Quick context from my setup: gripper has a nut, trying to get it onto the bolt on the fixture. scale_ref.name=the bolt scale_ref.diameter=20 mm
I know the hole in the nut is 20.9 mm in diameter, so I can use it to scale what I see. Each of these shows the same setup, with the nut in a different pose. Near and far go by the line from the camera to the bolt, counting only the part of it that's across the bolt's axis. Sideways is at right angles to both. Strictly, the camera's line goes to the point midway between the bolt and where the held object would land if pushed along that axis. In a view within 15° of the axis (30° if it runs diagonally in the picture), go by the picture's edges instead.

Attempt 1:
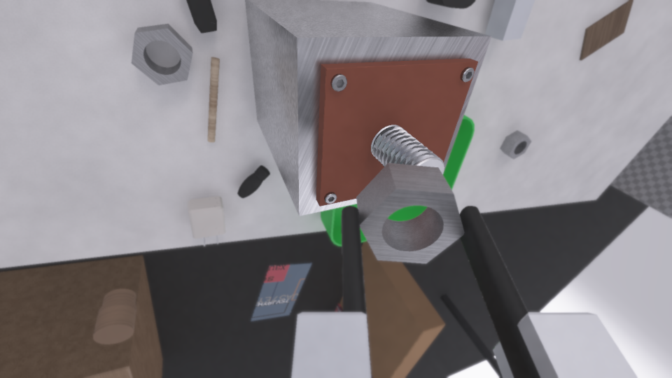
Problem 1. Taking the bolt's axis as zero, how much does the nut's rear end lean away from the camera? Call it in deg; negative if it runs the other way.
-19
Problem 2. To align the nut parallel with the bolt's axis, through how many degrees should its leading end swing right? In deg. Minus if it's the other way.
-13
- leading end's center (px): (403, 200)
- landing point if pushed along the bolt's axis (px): (392, 187)
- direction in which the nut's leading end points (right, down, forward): [0.00, -0.56, 0.83]

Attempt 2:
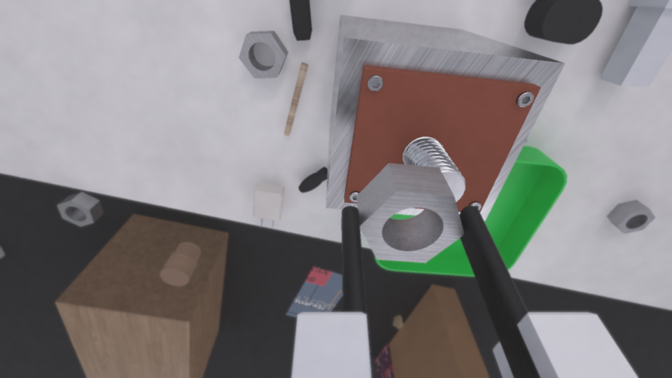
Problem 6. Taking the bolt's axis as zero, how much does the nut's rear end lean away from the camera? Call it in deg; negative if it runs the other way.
2
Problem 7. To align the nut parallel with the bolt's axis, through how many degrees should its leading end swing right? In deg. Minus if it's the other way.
-1
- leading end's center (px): (403, 199)
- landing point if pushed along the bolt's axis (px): (400, 190)
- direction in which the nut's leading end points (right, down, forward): [0.00, -0.60, 0.80]

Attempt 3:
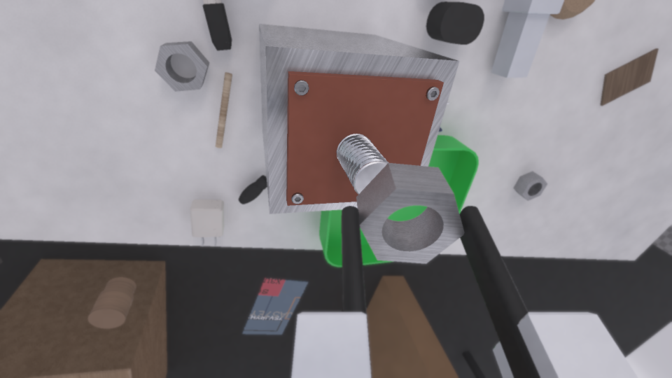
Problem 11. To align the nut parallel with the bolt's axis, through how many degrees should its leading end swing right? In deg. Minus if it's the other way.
-12
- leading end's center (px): (403, 200)
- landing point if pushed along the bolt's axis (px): (384, 175)
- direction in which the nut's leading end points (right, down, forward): [0.00, -0.56, 0.83]

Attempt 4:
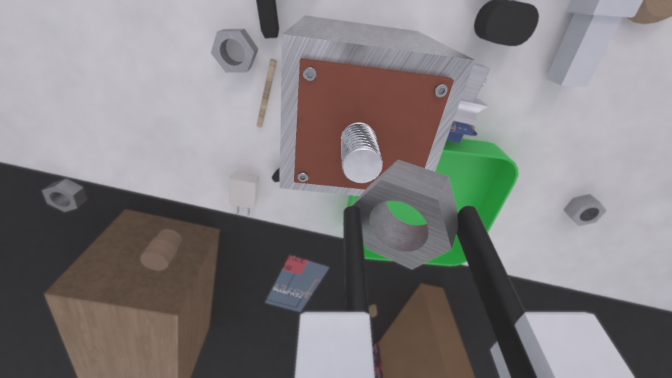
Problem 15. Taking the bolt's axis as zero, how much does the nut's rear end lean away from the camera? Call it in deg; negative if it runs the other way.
-11
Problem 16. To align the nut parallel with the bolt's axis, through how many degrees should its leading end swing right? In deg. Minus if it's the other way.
-26
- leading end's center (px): (411, 202)
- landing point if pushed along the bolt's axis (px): (398, 164)
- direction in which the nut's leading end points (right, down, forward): [0.48, -0.46, 0.75]

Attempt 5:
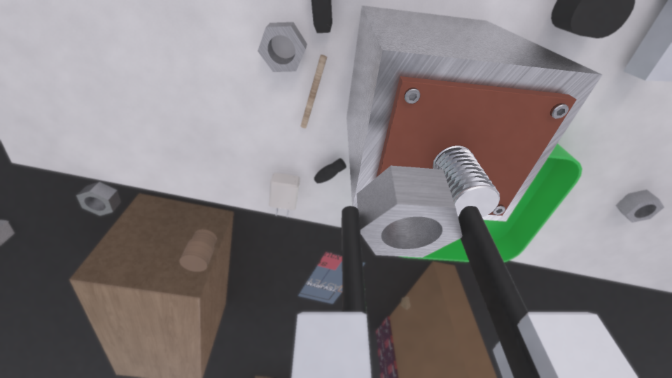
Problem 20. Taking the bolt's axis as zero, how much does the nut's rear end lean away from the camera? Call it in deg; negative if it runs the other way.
9
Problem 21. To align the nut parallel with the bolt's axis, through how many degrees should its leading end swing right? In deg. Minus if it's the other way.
-5
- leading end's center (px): (404, 196)
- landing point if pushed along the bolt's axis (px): (401, 186)
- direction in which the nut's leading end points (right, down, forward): [0.00, -0.76, 0.65]

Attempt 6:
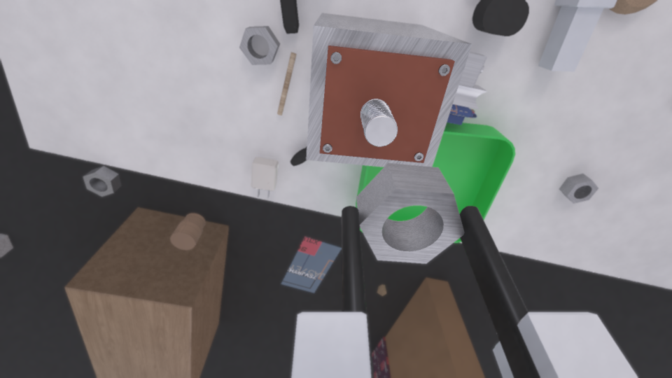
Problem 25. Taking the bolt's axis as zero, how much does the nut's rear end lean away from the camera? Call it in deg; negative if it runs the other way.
0
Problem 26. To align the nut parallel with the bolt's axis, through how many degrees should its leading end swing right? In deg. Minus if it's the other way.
0
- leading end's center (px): (403, 200)
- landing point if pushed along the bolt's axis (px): (381, 132)
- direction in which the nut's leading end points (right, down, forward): [0.00, -0.56, 0.83]

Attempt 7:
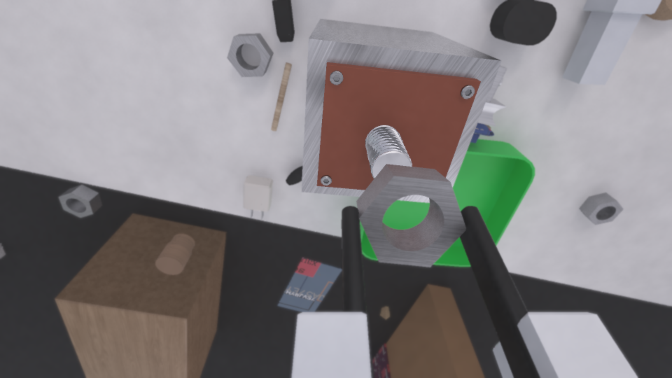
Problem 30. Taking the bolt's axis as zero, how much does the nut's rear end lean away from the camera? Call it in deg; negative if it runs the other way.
-15
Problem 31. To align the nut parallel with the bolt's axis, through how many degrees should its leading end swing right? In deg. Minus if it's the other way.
5
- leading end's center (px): (402, 205)
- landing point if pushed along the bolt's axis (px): (391, 170)
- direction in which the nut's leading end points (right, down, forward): [0.01, -0.31, 0.95]

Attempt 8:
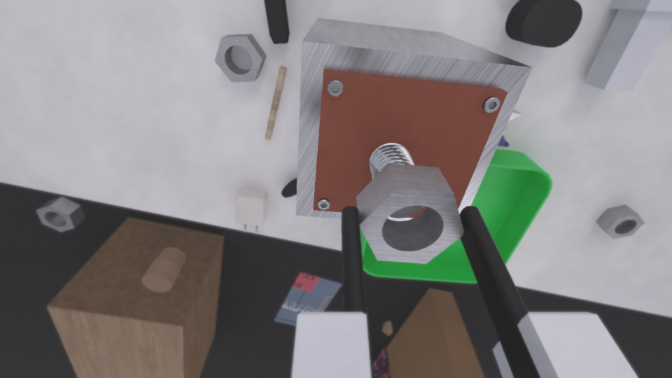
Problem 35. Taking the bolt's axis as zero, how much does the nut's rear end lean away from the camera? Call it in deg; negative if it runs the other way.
0
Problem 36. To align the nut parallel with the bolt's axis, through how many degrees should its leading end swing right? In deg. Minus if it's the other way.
0
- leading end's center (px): (403, 200)
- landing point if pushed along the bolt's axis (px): (403, 200)
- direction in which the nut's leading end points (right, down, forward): [0.00, -0.56, 0.83]
